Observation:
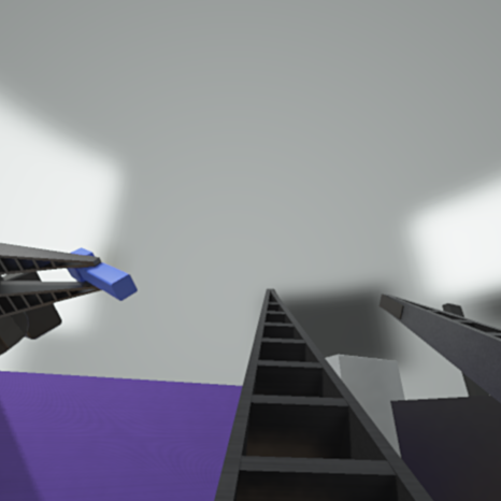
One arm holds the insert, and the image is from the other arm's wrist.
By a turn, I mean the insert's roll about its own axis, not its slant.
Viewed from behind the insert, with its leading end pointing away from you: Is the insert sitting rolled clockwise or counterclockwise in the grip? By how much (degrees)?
clockwise, 4 degrees
